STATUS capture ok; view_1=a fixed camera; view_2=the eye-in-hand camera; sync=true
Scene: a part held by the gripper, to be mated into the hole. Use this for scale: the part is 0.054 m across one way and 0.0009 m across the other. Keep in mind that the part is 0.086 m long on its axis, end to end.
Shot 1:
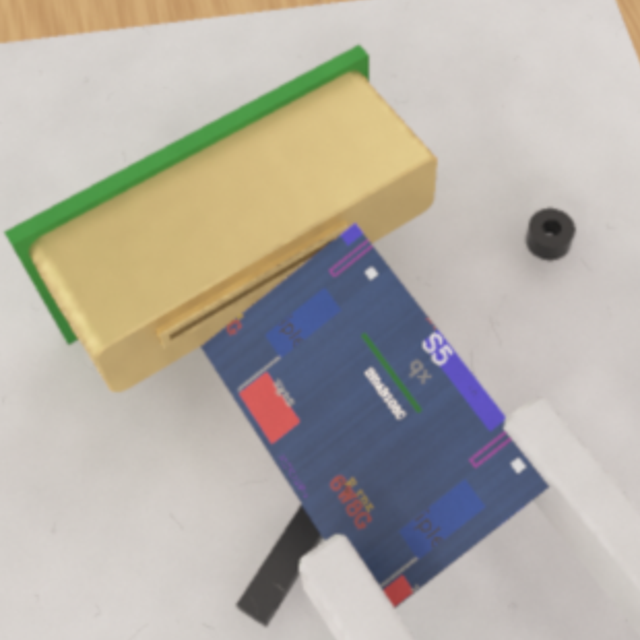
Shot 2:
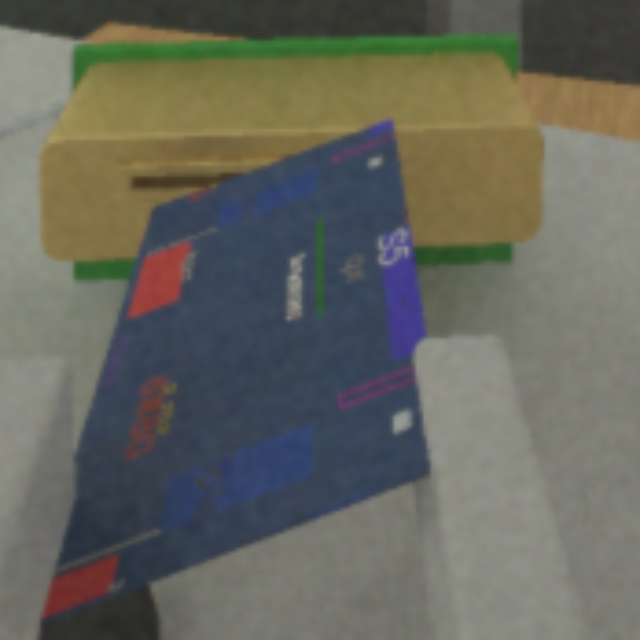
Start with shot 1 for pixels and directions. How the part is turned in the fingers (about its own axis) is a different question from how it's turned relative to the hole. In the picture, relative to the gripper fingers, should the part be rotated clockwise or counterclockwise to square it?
It should be rotated clockwise.
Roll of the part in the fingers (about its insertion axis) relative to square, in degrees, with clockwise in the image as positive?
-20°
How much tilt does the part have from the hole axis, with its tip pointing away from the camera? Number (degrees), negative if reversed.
-1
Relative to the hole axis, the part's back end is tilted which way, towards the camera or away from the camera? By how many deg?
1° away
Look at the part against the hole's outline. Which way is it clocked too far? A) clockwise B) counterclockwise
B
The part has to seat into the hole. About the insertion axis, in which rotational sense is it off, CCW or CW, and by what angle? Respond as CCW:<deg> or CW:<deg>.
CCW:20
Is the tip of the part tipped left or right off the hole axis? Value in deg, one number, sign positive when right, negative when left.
1
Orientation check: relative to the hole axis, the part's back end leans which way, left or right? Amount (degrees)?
1° left
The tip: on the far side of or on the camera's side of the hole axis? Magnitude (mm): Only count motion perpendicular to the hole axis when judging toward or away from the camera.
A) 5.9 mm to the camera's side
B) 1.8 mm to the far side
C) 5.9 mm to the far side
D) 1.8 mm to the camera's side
A
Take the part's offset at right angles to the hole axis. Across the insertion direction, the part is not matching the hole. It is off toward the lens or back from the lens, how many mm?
Toward the lens, 5.9 mm.
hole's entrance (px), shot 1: (258, 285)
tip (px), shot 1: (277, 284)
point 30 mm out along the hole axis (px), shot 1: (317, 366)
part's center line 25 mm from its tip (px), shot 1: (327, 355)
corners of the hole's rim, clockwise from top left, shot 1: (168, 335), (341, 233), (341, 239), (170, 340)
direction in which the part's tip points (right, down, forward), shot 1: [-0.56, -0.71, 0.43]
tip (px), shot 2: (273, 163)
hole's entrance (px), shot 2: (260, 179)
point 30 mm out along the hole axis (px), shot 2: (252, 264)
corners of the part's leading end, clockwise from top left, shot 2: (158, 204), (386, 120), (387, 123), (160, 208)
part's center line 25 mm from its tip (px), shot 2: (266, 236)
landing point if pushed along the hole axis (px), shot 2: (274, 148)
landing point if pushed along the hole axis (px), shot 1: (265, 268)
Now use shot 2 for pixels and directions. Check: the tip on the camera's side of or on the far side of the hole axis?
camera's side
